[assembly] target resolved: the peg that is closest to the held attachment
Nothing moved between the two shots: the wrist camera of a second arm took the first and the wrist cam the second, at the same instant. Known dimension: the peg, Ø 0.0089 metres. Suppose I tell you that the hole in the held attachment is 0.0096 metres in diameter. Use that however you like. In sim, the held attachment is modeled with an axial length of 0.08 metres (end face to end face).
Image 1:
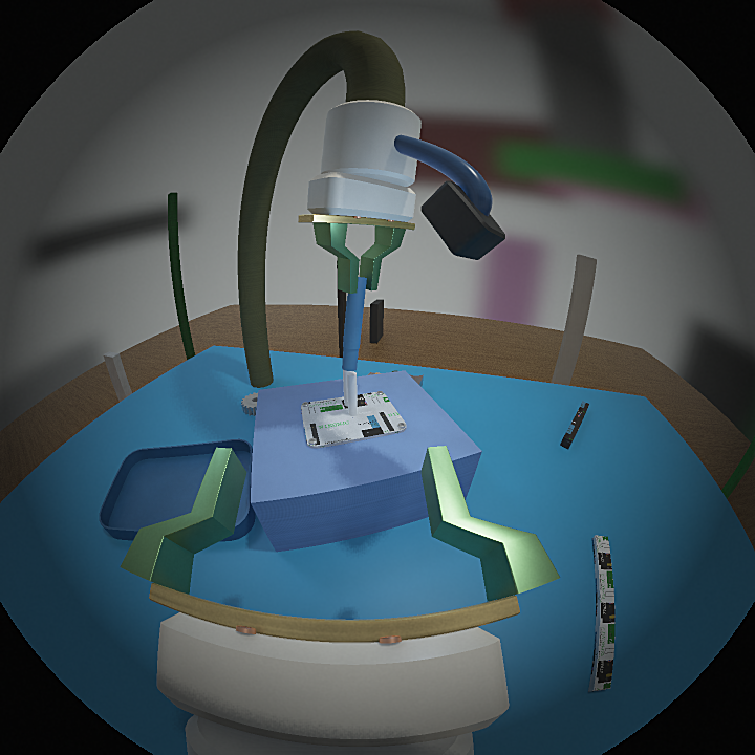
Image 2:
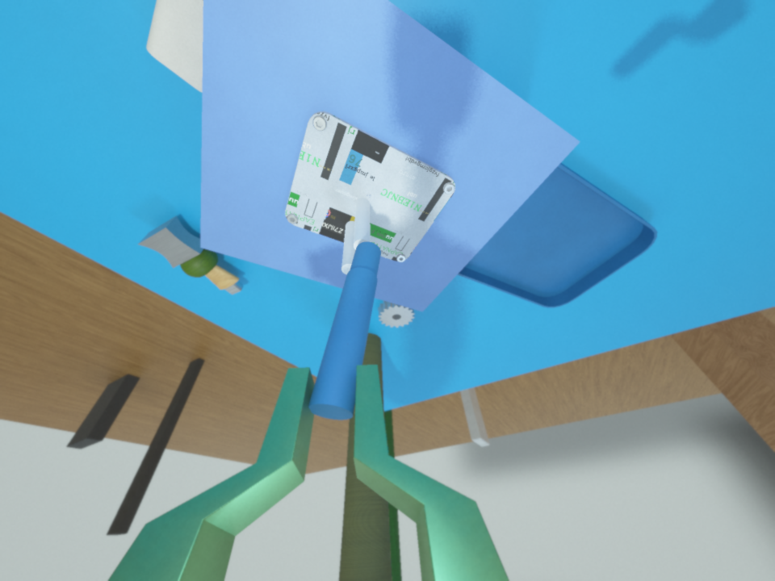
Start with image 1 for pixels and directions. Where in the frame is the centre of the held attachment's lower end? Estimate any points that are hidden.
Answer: (349, 369)
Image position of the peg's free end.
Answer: (351, 373)
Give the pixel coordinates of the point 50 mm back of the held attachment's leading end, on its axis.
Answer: (354, 312)
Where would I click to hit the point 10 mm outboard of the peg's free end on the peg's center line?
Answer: (351, 363)
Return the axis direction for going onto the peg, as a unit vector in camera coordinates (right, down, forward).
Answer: [-0.02, 0.89, 0.45]
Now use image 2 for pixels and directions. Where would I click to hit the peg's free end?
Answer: (361, 245)
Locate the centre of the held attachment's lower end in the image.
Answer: (368, 251)
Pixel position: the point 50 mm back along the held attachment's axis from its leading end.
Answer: (349, 333)
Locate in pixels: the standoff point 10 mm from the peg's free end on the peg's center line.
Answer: (361, 258)
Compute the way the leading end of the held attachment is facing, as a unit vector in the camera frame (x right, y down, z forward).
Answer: [0.11, -0.74, 0.66]
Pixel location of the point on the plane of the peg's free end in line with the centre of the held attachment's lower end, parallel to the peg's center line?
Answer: (368, 243)
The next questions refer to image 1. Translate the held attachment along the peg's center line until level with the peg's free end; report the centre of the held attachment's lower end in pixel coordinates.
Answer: (349, 375)
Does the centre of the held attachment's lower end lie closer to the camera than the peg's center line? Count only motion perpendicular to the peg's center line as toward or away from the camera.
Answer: yes
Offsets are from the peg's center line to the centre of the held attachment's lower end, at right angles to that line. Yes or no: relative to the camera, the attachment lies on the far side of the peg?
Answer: No
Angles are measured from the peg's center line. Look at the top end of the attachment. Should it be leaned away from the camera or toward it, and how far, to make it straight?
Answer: Toward the camera, 6 degrees
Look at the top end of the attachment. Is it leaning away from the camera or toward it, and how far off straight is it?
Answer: Away from the camera, 6 degrees
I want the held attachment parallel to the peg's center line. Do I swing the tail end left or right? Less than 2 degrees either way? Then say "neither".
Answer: left
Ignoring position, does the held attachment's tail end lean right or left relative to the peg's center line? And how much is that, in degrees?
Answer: right, 6 degrees
